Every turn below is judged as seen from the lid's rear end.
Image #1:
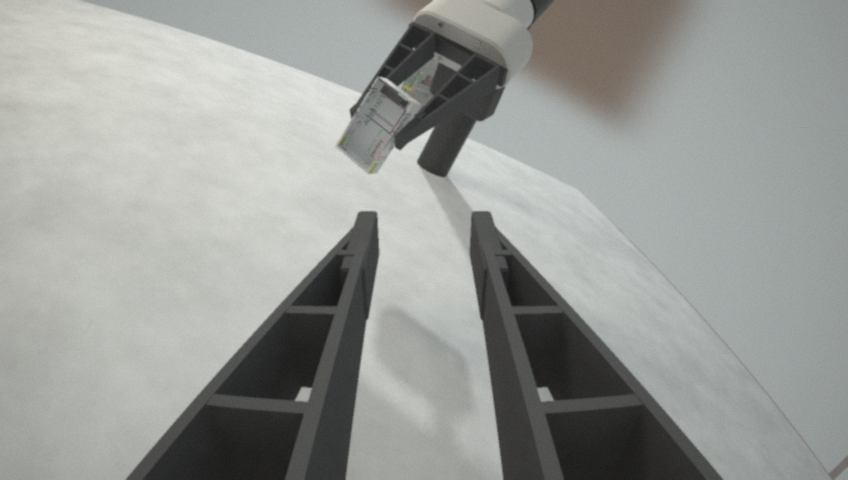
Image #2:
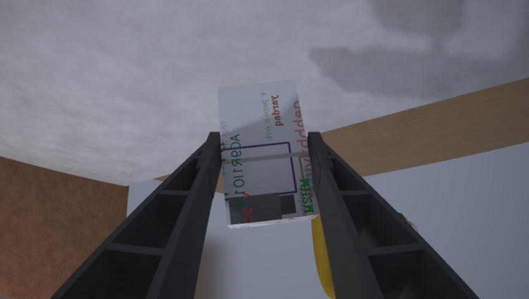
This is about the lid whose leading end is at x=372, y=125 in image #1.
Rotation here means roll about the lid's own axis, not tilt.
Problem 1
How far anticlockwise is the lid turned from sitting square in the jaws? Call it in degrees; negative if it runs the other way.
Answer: 7
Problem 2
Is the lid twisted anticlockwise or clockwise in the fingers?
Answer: anticlockwise
